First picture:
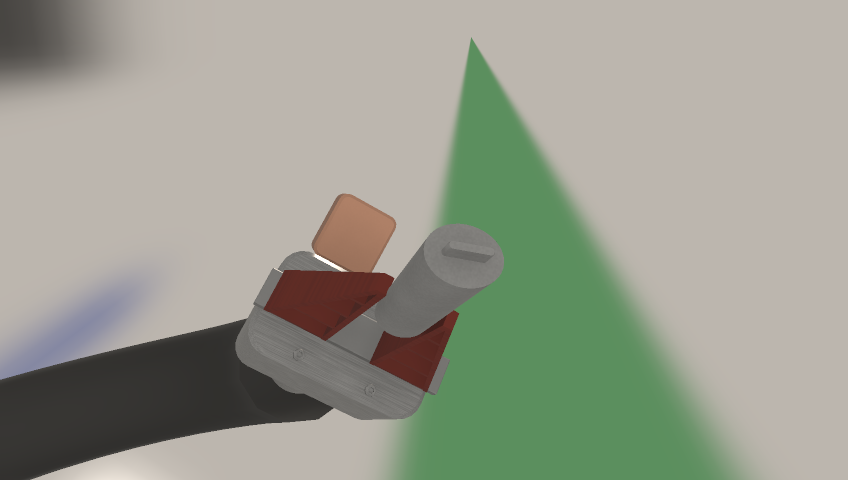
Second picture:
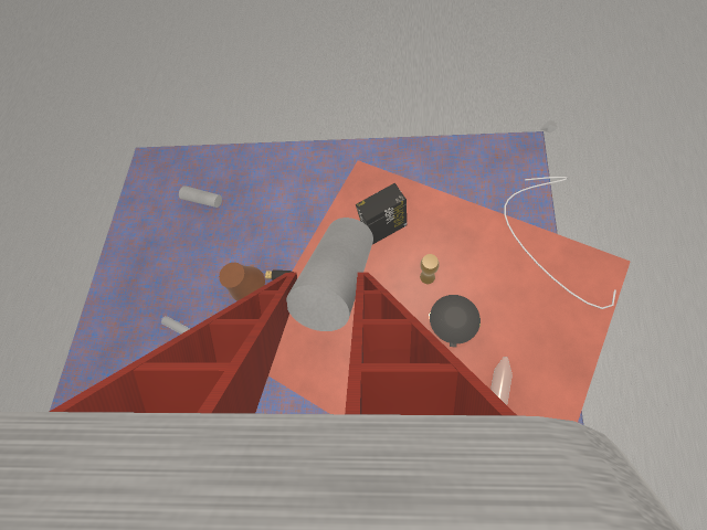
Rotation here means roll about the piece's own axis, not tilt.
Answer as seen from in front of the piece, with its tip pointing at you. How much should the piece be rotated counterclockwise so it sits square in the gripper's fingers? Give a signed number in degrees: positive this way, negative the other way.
-18
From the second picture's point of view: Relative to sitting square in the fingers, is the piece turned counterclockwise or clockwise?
clockwise
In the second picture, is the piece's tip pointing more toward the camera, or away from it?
away
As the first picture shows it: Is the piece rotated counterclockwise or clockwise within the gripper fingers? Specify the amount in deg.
counterclockwise, 18°
